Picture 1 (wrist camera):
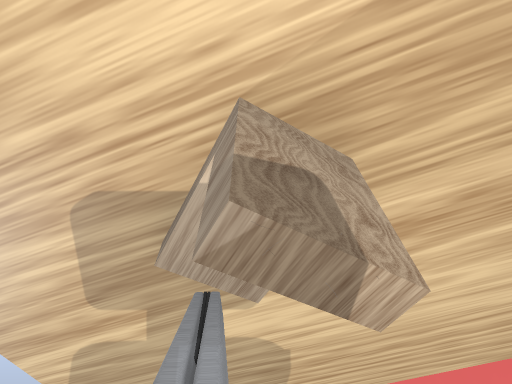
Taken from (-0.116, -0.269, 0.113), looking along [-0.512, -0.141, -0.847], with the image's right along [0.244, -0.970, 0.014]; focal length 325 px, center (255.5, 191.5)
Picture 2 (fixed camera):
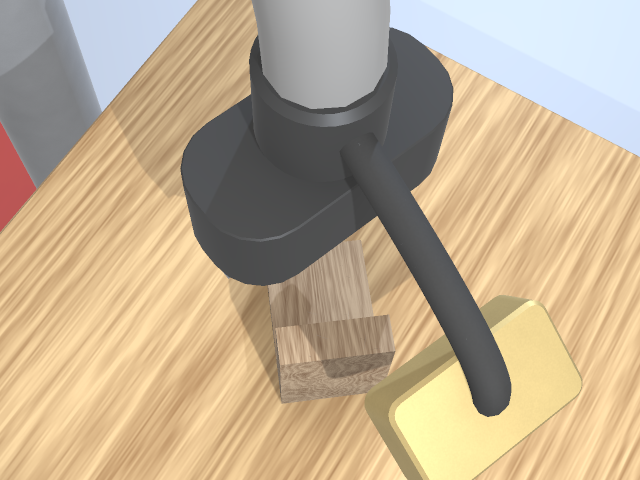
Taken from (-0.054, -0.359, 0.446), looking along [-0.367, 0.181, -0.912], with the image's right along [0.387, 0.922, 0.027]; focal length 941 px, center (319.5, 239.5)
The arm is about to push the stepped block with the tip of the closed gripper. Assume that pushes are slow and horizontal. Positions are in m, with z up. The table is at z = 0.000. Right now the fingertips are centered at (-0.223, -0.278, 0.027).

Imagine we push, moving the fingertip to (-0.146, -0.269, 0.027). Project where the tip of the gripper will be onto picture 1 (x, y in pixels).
(222, 114)

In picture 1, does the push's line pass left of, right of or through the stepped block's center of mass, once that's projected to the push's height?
Left of it

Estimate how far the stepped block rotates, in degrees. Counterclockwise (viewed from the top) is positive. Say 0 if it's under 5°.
-30
